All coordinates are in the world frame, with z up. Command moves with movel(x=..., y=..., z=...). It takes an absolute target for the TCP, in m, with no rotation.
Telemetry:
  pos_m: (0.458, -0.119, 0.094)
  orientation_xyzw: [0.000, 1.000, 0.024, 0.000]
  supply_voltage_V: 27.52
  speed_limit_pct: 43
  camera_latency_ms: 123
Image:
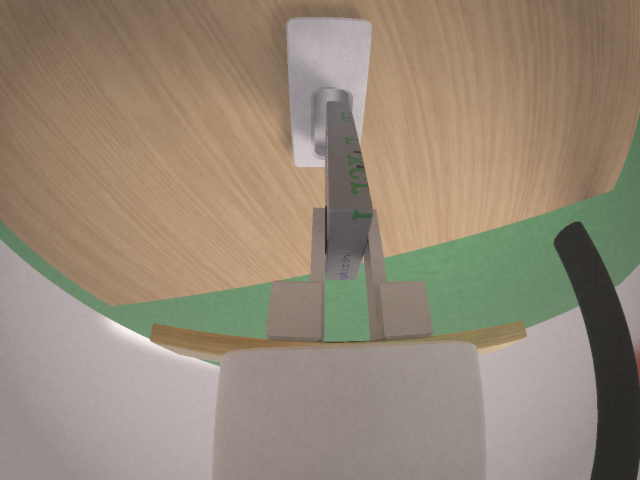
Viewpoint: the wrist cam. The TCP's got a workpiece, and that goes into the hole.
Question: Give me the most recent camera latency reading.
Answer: 123 ms
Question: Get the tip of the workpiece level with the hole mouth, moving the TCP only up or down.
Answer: movel(x=0.458, y=-0.119, z=0.085)
